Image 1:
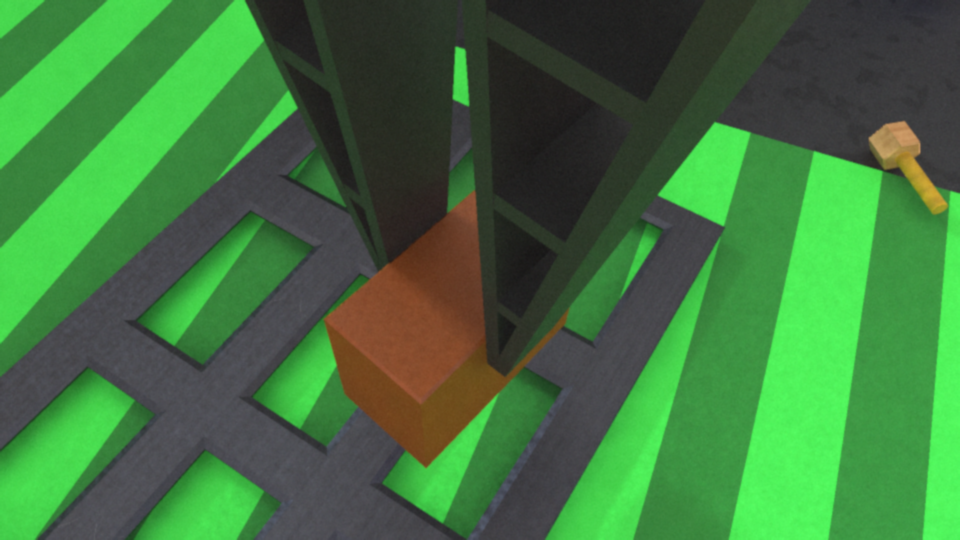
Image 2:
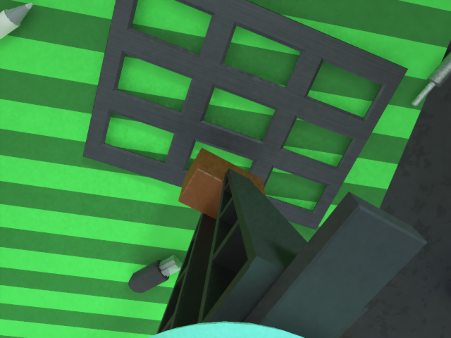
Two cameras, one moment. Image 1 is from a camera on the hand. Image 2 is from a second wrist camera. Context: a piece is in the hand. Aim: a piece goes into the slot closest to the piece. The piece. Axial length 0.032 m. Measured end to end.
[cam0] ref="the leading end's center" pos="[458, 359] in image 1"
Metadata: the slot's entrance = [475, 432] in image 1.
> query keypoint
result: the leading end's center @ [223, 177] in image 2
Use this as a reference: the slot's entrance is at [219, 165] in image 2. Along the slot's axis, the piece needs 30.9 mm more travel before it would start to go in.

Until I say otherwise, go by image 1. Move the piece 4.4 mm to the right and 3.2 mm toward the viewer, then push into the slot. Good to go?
Not yet. Twist the piece 9° anticlockwise, as seen from its back end. Then make that move, and slide it straight in.
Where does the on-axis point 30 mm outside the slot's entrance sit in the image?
[479, 375]
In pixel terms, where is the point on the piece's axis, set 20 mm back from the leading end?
[459, 311]
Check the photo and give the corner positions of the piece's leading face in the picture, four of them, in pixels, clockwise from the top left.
[348, 395], [486, 267], [561, 325], [426, 465]
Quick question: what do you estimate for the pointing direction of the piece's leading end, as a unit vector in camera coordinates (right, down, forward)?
[-0.03, 0.54, 0.84]
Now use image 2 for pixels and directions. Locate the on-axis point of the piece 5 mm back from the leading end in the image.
[223, 181]
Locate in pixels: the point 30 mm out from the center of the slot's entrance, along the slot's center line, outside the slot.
[219, 184]
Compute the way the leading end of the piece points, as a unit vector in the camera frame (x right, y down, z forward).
[0.00, -0.41, 0.91]
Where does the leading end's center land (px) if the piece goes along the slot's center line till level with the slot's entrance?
[222, 159]
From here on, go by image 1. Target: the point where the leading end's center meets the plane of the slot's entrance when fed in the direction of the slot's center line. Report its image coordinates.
[457, 419]
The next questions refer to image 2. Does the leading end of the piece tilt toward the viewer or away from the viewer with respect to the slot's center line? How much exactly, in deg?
1° toward
